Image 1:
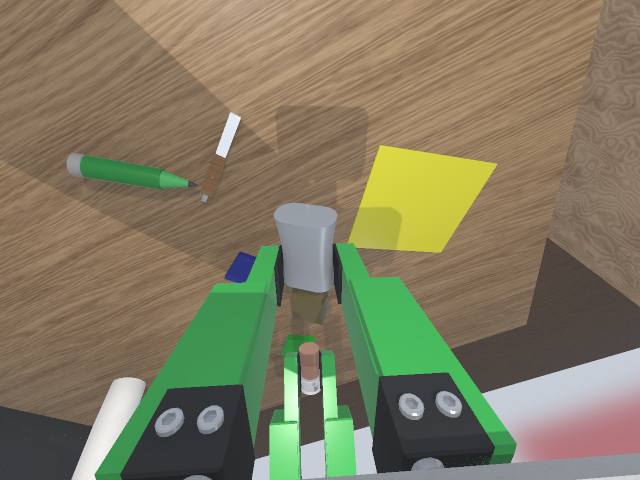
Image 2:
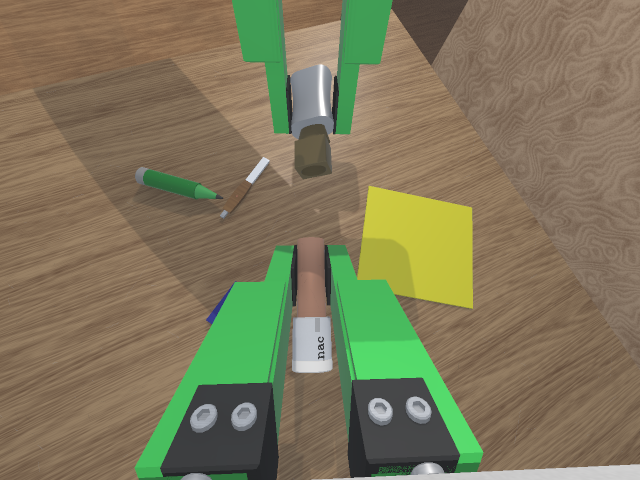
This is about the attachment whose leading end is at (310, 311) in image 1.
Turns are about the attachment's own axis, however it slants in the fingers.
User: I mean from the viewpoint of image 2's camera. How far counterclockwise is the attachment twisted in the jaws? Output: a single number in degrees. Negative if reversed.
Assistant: 19
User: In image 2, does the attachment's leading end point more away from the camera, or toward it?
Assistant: Toward
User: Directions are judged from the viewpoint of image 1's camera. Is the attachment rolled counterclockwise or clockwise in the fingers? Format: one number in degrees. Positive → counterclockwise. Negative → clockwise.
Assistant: -19
